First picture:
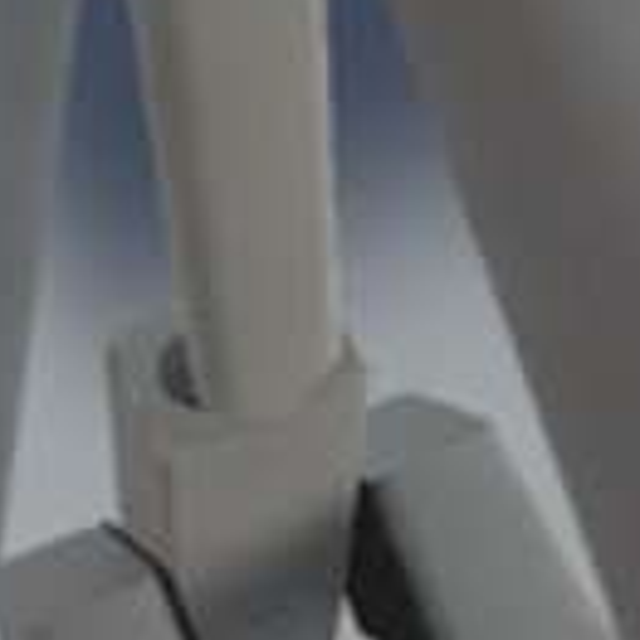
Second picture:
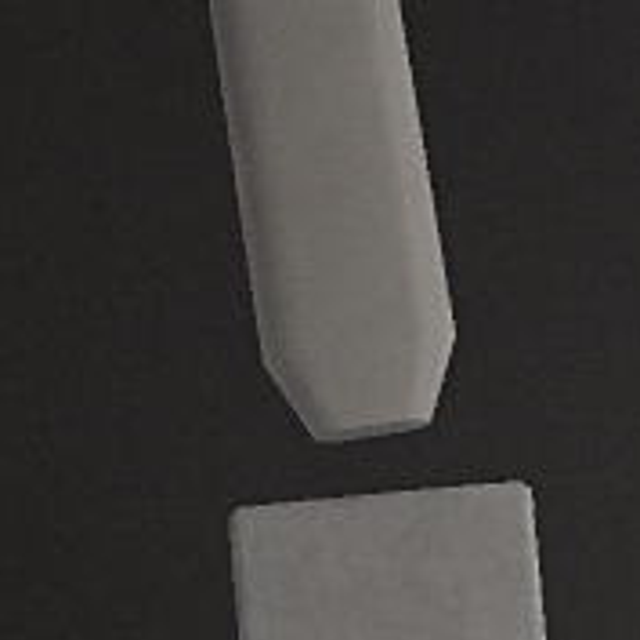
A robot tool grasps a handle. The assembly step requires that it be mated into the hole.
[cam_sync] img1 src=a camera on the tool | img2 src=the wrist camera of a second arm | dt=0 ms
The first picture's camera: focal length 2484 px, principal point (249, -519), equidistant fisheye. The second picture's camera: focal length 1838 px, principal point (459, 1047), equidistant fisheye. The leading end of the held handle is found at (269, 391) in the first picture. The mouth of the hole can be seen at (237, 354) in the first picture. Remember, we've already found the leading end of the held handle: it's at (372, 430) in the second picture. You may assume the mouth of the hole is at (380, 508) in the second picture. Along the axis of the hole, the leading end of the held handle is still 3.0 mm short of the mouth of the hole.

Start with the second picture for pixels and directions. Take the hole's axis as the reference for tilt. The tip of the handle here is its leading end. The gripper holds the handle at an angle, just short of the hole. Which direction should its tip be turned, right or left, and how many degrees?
Left, 4 degrees
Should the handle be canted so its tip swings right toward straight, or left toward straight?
Left
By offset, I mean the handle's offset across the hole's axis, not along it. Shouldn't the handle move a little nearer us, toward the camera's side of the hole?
No
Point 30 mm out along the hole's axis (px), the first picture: (240, 97)
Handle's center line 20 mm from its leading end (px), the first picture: (253, 239)
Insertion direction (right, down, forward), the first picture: [-0.01, 0.73, 0.68]
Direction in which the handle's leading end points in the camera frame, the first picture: [0.05, 0.71, 0.70]
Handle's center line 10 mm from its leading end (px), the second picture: (340, 229)
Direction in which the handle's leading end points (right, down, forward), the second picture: [0.16, 0.98, 0.14]
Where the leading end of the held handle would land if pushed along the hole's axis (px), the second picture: (378, 493)
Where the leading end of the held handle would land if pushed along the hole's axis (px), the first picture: (268, 412)
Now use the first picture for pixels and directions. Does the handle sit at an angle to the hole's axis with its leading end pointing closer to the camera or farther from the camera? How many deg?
2 degrees farther
